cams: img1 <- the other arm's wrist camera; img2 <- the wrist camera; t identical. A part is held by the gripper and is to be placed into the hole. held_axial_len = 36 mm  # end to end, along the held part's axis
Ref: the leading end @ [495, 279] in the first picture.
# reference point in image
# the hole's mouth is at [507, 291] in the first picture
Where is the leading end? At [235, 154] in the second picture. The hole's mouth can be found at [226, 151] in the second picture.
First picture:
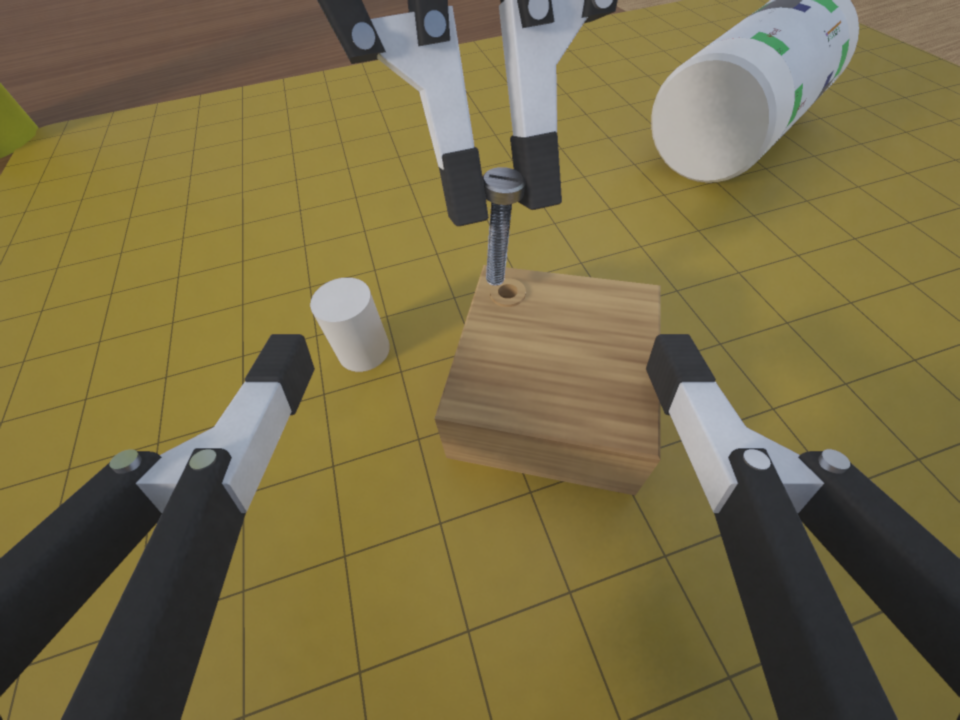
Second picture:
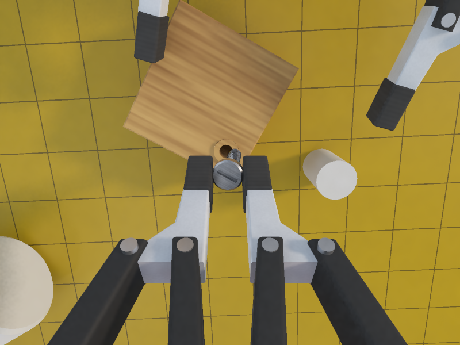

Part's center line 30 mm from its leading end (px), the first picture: [502, 197]
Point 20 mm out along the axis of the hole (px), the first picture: [507, 244]
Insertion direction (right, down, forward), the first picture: [0.06, 0.58, 0.81]
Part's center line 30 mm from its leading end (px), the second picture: [228, 172]
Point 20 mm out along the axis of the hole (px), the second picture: [225, 161]
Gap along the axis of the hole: 6.5 mm
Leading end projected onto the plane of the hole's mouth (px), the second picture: [234, 151]
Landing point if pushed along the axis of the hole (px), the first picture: [495, 293]
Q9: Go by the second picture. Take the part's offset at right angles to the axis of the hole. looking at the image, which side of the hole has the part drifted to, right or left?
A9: right
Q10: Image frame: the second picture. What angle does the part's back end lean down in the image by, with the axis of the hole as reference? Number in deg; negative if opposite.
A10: 0.1
